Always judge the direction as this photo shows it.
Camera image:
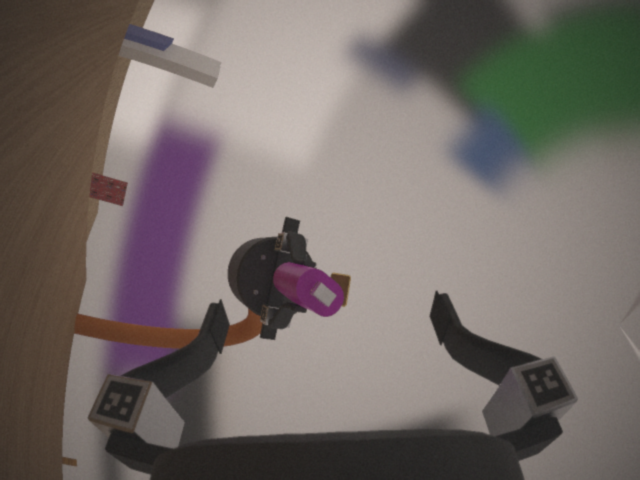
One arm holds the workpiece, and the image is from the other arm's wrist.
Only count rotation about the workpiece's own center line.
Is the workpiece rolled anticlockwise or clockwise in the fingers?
Clockwise

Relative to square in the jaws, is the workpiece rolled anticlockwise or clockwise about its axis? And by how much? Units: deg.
26.0° clockwise
